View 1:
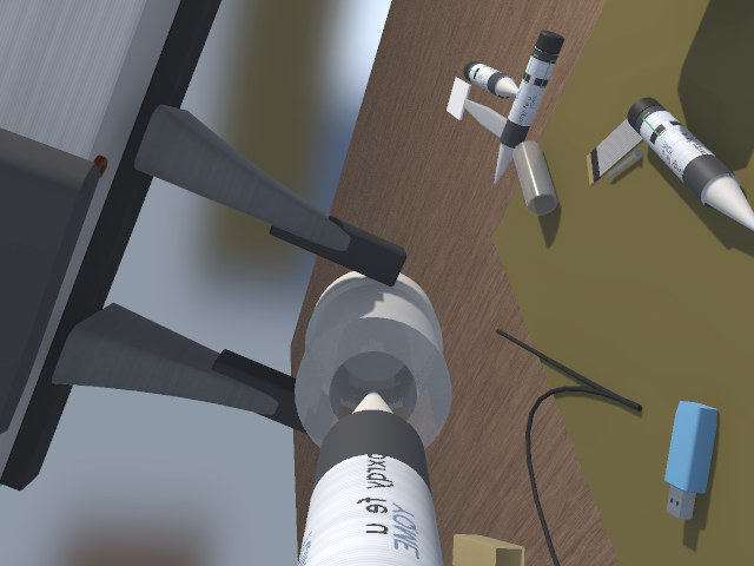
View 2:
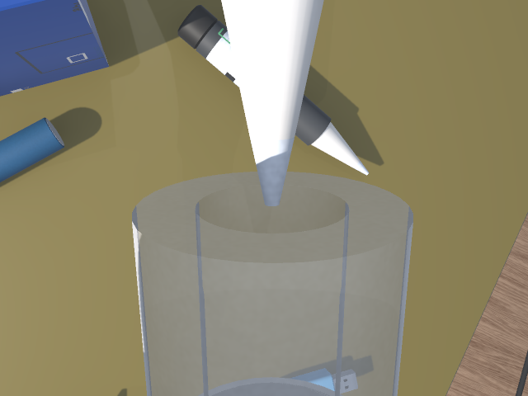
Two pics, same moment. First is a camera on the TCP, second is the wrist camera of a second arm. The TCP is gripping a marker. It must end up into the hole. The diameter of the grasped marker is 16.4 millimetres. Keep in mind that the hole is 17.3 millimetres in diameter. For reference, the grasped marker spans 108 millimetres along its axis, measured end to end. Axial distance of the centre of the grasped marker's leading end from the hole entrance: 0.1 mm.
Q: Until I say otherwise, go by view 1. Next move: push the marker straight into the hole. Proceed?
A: Yes. It's lined up and straight, so guide it straight in.
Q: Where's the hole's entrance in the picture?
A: [373, 394]
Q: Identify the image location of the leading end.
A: [373, 394]
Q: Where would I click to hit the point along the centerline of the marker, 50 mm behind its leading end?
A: [371, 521]
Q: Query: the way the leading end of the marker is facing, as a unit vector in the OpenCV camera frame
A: [0.00, -0.17, 0.98]
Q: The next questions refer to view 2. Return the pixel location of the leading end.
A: [272, 204]
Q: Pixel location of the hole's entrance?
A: [272, 205]
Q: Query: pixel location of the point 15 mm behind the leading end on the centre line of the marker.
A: [272, 67]
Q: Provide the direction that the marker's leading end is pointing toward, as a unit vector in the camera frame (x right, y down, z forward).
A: [0.00, 0.95, 0.30]
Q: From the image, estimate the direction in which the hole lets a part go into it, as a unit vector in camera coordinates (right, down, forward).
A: [0.00, 0.95, 0.30]
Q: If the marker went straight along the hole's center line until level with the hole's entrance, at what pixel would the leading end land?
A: [272, 205]
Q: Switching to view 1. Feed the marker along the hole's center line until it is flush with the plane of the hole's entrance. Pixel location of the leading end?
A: [373, 394]
